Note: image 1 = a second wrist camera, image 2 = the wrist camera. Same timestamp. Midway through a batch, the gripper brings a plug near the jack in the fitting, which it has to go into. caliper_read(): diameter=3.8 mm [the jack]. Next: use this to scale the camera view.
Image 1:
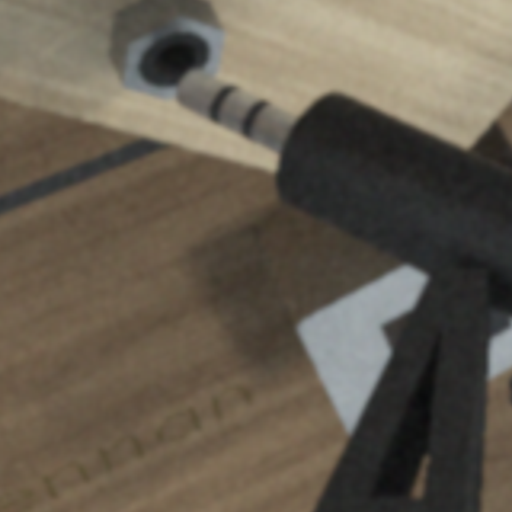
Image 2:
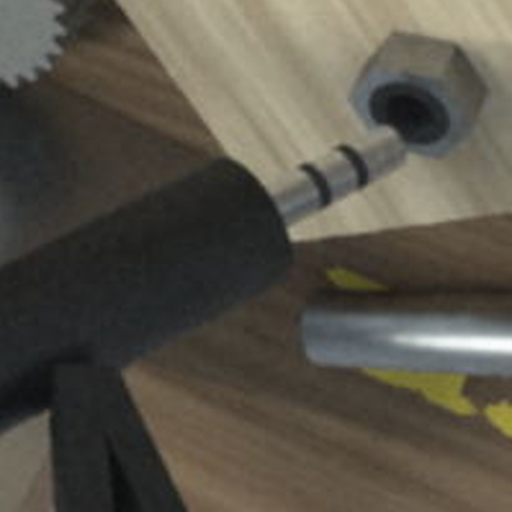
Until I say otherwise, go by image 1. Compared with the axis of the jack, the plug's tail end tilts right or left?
right

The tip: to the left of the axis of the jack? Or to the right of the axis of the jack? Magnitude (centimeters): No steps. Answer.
0.01 cm left
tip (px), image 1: x=186, y=85
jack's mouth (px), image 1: x=174, y=59
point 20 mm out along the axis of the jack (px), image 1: x=252, y=225
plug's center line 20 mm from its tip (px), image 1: x=374, y=176
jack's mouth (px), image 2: x=408, y=113
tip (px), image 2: x=395, y=143
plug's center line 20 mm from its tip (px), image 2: x=180, y=255
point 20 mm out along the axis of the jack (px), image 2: x=319, y=305
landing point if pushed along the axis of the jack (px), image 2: x=409, y=113
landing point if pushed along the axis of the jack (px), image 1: x=174, y=60

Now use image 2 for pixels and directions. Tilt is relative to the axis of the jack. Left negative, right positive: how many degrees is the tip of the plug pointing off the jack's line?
30°

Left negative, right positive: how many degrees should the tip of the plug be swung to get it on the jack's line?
-30°

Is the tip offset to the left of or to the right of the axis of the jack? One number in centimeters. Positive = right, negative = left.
0.01

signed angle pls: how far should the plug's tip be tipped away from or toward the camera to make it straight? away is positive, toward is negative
+4°

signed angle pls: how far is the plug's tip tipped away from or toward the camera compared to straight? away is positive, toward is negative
-4°
